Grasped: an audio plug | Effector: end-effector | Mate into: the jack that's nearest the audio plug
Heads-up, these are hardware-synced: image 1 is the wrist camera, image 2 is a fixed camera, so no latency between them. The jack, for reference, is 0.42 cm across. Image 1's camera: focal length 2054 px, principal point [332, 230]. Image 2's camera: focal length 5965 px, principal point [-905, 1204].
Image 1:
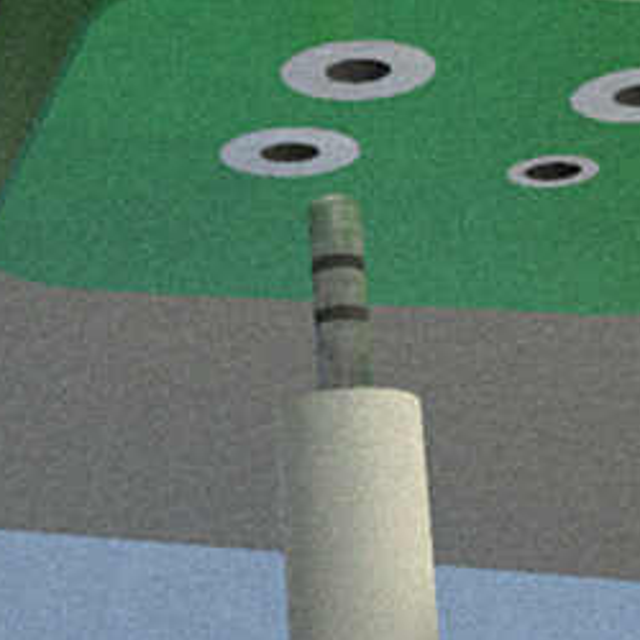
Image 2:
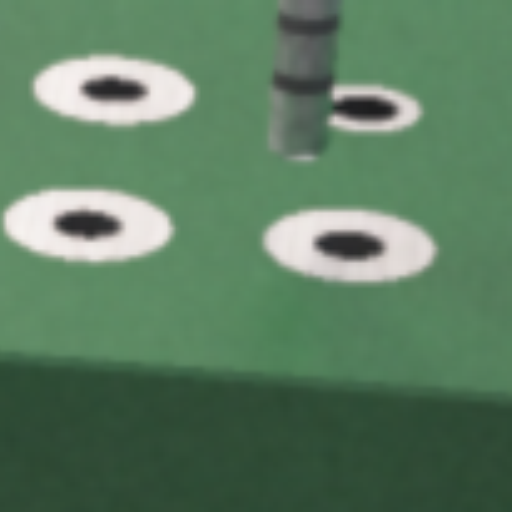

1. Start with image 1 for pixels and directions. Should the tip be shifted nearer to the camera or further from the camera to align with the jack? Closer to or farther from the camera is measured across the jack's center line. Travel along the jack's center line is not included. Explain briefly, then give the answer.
Image 1: tip at [333, 201], jack at [290, 152]
Image 2: tip at [297, 153], jack at [349, 245]
Let g be the gap along the axis, d the offset away from image 1's camera, and s the offset to the right in image 1
s ≈ 2.8 mm
In image 1 it looks 3.3 mm out along the axis: 0.94 g + 0.34 d = 3.3
In image 2 it looks -3.5 mm across the axis (right is positive): 0.95 d - 0.3 s = -3.5
Solving: g = 4.5 mm, d = -2.8 mm
=> further

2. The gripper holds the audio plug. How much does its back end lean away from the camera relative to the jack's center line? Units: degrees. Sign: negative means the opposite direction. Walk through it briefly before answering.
Tip at [333, 201]
20 mm back along its center line: [353, 498]
If it were straight, that would be at [345, 499]
The difference has a component of 0.6 px nearer to the camera
At about 2.87 px/mm, that's 0.6 / 2.87 = 0.2 mm
Its back end leans asin(0.2 / 20) = 1° that way, so its tip points further from the camera
=> -1

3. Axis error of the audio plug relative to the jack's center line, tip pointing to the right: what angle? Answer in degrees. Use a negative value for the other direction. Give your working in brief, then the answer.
Tip at [333, 201]
20 mm back along its center line: [353, 498]
If it were straight, that would be at [345, 499]
The difference has a component of 8.2 px to the right
At about 15.77 px/mm, that's 8.2 / 15.77 = 0.5 mm
Its back end leans asin(0.5 / 20) = 1° that way, so its tip points to the left
=> -1
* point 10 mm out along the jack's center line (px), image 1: [294, 292]
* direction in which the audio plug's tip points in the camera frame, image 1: [-0.06, -0.95, 0.32]
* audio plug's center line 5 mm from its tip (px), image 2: [304, 70]
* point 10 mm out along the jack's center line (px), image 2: [367, 81]
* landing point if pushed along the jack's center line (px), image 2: [289, 227]
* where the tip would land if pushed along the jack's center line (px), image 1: [330, 136]
